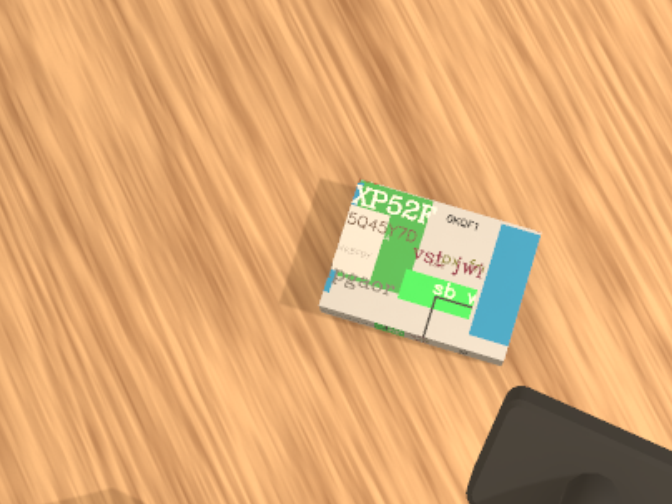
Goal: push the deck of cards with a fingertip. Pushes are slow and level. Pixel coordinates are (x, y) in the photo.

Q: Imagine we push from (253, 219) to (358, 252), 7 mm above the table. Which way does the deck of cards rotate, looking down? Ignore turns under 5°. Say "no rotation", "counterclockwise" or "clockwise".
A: no rotation
